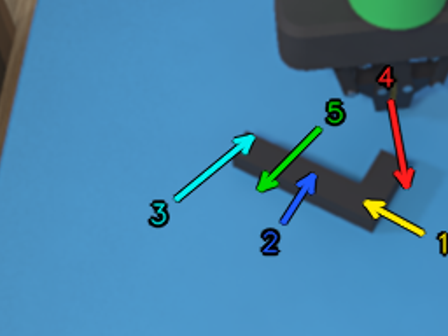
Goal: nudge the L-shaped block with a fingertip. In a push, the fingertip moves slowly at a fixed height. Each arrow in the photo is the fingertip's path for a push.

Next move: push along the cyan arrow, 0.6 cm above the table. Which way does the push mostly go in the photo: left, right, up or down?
right

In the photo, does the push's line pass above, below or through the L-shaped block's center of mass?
Above it

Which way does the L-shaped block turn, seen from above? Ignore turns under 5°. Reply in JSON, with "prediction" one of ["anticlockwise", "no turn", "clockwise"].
{"prediction": "clockwise"}
